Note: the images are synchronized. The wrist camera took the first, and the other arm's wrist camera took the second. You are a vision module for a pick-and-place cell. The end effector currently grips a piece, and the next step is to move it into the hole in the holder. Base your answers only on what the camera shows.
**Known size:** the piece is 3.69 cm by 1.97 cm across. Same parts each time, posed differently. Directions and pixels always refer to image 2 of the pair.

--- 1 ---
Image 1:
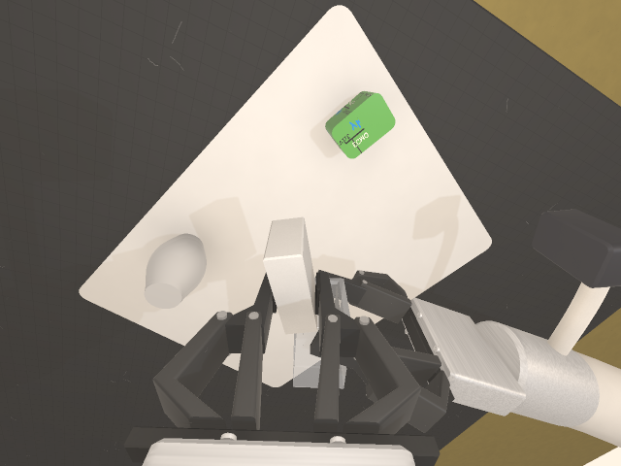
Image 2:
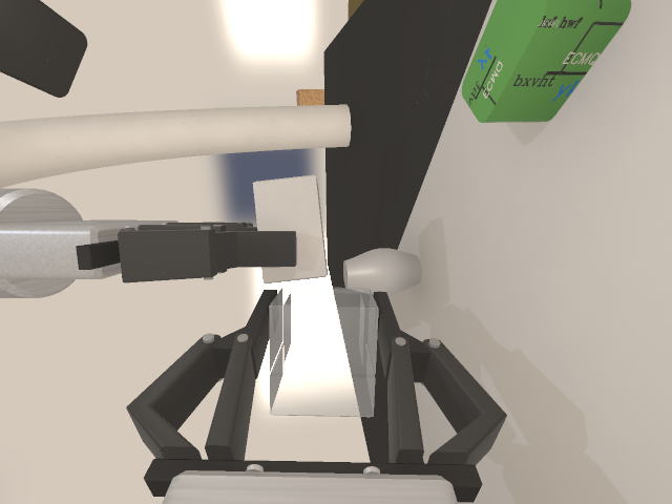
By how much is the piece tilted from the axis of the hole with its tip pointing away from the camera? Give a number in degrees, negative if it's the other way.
-11
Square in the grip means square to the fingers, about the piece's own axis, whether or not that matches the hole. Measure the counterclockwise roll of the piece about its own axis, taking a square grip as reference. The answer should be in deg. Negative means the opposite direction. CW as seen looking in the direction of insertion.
1
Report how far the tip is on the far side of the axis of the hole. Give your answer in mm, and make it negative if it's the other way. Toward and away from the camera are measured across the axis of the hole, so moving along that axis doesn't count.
15
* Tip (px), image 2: [297, 279]
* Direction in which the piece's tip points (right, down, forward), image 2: [0.11, 0.99, -0.03]
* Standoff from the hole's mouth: 5 mm

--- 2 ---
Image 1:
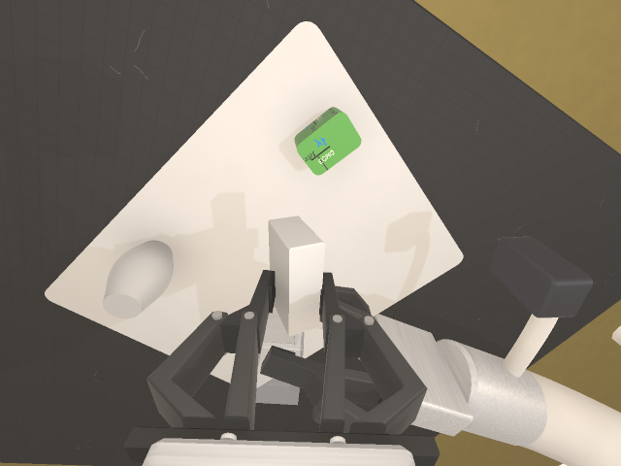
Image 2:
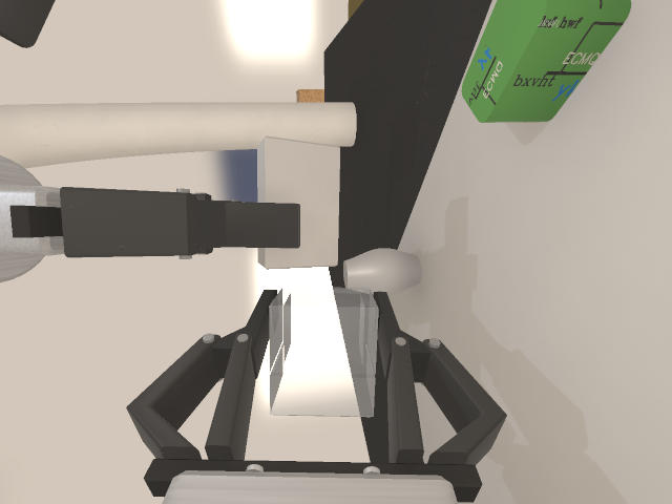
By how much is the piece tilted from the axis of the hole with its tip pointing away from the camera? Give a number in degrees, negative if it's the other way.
-2
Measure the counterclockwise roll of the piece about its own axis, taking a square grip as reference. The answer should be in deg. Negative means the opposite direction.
24
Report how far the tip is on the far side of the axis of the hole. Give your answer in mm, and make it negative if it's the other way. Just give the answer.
-9
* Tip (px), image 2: [297, 265]
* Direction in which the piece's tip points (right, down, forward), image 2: [-0.02, 0.99, 0.10]
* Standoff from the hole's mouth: 19 mm
